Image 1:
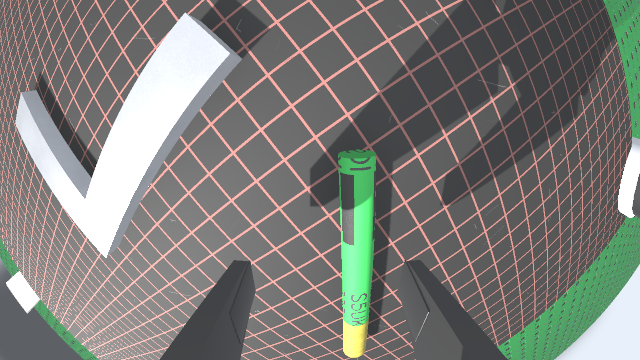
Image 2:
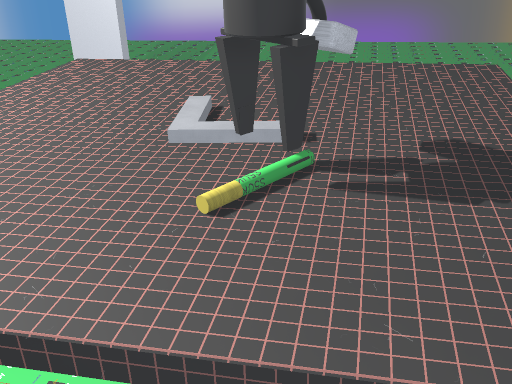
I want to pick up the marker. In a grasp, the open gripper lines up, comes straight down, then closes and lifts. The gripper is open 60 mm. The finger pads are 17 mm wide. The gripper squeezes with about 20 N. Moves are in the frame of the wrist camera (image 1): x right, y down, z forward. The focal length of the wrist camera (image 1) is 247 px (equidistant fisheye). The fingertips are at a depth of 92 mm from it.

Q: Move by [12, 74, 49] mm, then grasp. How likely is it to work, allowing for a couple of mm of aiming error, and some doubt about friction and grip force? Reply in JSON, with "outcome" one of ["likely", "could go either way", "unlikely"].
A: {"outcome": "could go either way"}
